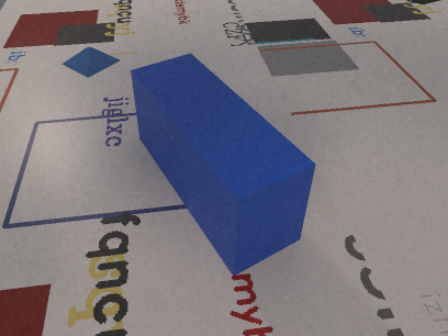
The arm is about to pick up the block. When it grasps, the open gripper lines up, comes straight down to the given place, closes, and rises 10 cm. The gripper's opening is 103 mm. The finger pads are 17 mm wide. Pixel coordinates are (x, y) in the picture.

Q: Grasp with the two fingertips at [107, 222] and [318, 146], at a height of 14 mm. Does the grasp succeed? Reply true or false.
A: true
